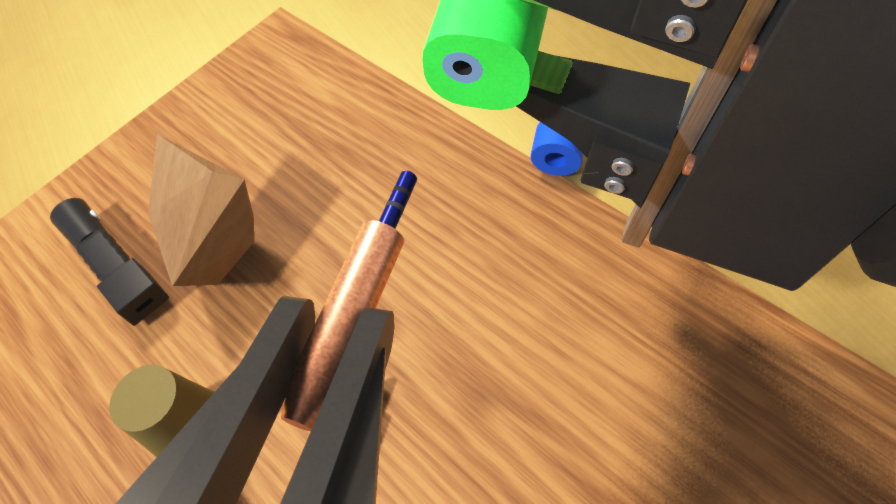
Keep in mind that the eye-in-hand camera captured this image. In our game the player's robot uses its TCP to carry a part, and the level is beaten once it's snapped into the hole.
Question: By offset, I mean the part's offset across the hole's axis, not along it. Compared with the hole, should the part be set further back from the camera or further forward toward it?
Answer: Further forward
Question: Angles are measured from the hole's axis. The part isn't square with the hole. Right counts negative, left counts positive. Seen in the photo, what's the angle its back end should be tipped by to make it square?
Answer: -6°
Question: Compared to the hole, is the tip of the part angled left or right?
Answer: Right.
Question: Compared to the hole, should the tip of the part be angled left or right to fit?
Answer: Left.
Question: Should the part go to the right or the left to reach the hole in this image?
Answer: The right
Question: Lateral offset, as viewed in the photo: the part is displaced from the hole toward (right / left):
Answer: Left
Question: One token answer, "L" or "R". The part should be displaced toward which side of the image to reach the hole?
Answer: R
